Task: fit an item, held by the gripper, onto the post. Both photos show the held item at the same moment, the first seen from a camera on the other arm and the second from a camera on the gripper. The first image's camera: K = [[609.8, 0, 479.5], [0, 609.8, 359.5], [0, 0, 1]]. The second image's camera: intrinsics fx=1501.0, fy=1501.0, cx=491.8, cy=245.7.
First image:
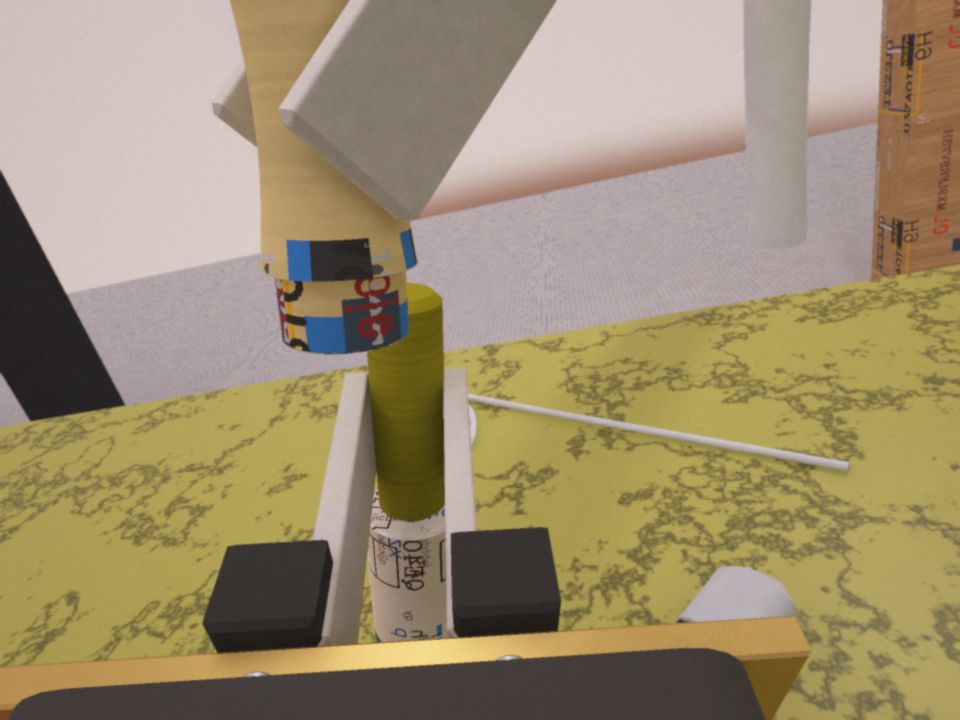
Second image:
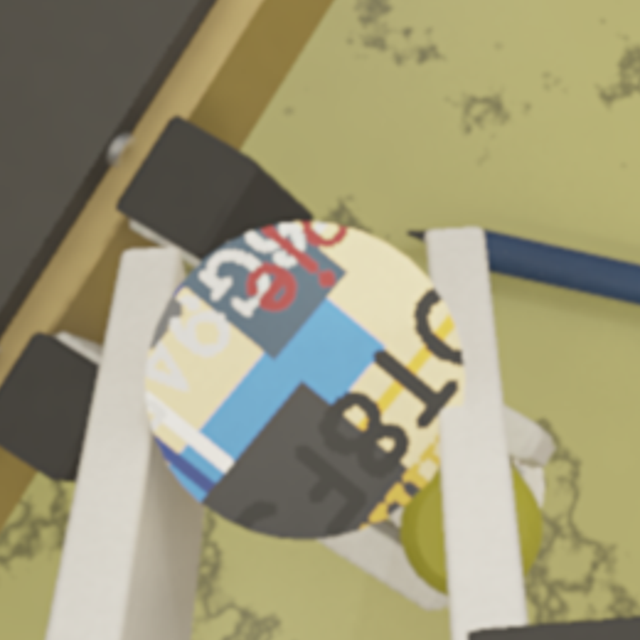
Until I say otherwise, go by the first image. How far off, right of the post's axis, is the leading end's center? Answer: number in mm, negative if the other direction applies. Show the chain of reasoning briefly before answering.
Leading end at [346, 334], post at [402, 291]
Gap along the axis ≈ 0.9 mm
Pushed straight on, it lands at [347, 339]
Its miss has a component of 57.6 px left
Scale that way ≈ 5.29 px/mm
Offset = 57.6 / 5.29 = 10.9 mm
Final answer: -10.9
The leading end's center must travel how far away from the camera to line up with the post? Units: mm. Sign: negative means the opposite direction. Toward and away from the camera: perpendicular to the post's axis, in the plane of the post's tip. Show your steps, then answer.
Leading end at [346, 334], post at [402, 291]
Gap along the axis ≈ 0.9 mm
Pushed straight on, it lands at [347, 339]
Its miss has a component of 44.0 px toward the camera
Scale that way ≈ 1.78 px/mm
Offset = 44.0 / 1.78 = 24.7 mm
Final answer: 24.7
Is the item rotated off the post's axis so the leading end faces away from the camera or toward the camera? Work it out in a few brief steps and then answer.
Leading end at [346, 334]
30 mm back along its center line: [330, 149]
If it were straight, that would be at [329, 150]
The difference has a component of 1.7 px away from the camera
At about 0.72 px/mm, that's 1.7 / 0.72 = 2.4 mm
Its back end leans asin(2.4 / 30) = 5° that way, so its leading end points toward the camera
Final answer: Toward
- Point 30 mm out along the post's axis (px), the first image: [394, 141]
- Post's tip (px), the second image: [471, 529]
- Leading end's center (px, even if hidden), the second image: [315, 356]
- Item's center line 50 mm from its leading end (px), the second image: [308, 377]
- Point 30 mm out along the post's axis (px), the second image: [478, 566]
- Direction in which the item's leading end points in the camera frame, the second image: [-0.11, 0.04, 0.99]
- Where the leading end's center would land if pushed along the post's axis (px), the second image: [315, 356]
